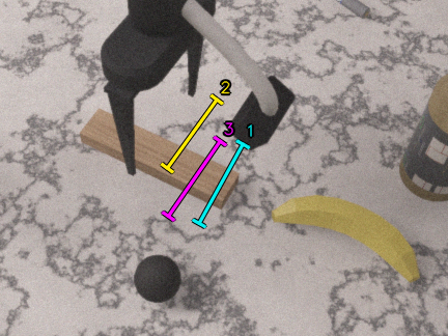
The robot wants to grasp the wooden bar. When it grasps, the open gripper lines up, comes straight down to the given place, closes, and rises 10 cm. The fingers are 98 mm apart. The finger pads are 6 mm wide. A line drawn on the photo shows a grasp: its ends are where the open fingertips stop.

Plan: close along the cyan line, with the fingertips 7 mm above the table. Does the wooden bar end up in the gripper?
Yes
